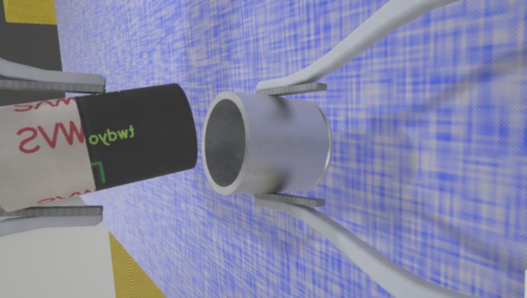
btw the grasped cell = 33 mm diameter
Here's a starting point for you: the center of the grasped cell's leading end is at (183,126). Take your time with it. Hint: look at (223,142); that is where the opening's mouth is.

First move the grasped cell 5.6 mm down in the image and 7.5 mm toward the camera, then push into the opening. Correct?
No. Swing the grasped cell's tail end 13.3 degrees up in the image and 6.8 degrees toward the camera, pivoting on its tip. Then make that move, and push it straight in.
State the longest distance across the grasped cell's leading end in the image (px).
87 px
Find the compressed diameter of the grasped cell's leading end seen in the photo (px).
22 px
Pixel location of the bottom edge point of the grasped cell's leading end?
(191,168)
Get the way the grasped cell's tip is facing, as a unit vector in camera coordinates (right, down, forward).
[0.88, -0.20, 0.42]
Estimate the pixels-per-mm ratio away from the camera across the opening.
1.2
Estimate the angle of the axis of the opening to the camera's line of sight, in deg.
62.8 degrees
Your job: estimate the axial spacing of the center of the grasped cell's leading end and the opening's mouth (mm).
13.3 mm
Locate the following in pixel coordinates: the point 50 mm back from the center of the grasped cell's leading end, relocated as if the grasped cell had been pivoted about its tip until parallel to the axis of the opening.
(30,117)
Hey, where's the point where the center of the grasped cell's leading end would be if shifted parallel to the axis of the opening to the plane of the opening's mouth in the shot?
(215,128)
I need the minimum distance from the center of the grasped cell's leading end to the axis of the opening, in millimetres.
9.4 mm
